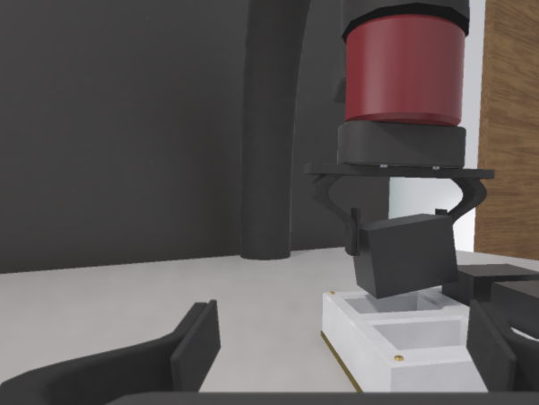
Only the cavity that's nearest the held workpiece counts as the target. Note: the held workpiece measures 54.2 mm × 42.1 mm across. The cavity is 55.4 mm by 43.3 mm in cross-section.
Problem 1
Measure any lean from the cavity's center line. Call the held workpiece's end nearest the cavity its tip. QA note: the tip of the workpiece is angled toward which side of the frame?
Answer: Right

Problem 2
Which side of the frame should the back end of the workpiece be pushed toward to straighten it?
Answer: Right

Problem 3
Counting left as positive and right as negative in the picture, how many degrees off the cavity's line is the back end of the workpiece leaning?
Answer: 9°

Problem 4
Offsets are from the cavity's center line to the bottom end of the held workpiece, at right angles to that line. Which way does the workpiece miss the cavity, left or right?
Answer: right

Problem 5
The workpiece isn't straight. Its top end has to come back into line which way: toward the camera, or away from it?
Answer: away

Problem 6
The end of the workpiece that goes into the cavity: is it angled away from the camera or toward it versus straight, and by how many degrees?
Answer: Away from the camera, 3°
